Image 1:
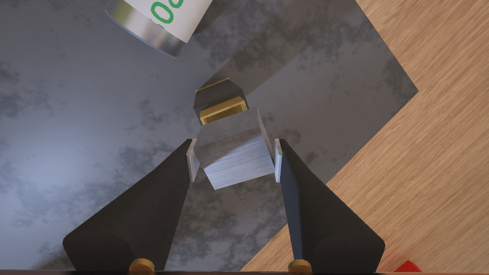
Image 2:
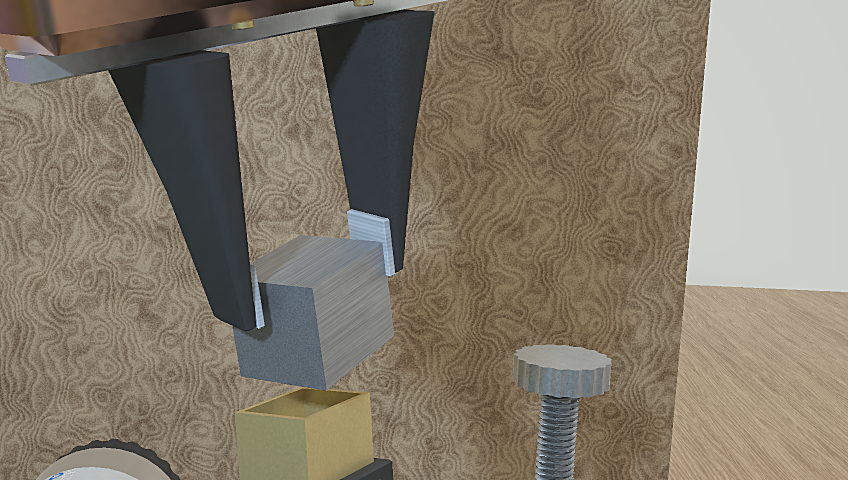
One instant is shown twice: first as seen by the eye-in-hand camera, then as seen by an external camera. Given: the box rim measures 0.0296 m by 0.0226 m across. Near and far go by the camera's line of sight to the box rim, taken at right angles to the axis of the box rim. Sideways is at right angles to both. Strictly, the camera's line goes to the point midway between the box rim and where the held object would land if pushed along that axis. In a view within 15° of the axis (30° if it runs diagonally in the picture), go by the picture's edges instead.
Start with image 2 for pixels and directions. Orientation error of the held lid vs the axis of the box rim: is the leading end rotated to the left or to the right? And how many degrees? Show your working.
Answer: Leading end at [319, 356]
20 mm back along its center line: [309, 286]
If it were straight, that would be at [314, 281]
The difference has a component of 5.5 px to the left
At about 3.84 px/mm, that's 5.5 / 3.84 = 1.4 mm
Its rear end leans asin(1.4 / 20) = 4° that way, so its leading end points to the right
So: 4 degrees right

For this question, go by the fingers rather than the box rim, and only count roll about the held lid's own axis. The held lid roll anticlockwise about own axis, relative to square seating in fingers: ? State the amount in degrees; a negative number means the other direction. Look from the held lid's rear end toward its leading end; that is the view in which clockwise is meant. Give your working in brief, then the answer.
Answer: Across its leading end, its midline runs from [278, 350] to [362, 362]
Square in the fingers, that would run from [291, 343] to [350, 369]
So it's rolled about 20° anticlockwise
So: 20

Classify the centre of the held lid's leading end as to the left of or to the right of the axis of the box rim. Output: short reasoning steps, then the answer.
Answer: Leading end at [319, 356], box rim at [303, 402]
Gap along the axis ≈ 12.1 mm
Pushed straight on, it lands at [322, 401]
Its miss has a component of 18.6 px to the right
Scale that way ≈ 3.77 px/mm
Offset = 18.6 / 3.77 = 4.9 mm
So: right

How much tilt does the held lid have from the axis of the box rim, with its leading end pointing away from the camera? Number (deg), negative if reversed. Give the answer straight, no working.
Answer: 13

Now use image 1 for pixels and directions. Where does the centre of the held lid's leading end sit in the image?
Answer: [237, 135]

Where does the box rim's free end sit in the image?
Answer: [228, 125]

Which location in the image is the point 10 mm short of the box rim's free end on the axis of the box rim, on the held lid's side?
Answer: [230, 129]

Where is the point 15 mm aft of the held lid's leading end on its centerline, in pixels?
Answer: [236, 147]

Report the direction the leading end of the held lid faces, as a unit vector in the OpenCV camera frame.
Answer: [0.01, -0.45, 0.89]

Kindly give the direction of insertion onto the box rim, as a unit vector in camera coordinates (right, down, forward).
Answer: [-0.17, -0.31, 0.93]

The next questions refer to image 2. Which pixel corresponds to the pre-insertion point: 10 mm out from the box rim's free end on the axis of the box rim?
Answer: [301, 365]

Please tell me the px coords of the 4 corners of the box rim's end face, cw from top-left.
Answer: [234, 412], [303, 386], [369, 392], [304, 420]

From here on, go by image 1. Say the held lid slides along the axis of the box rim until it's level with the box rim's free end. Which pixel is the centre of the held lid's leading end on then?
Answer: [234, 129]

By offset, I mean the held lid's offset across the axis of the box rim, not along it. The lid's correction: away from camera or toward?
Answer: Toward the camera.

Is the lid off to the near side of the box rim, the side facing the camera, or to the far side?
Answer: far
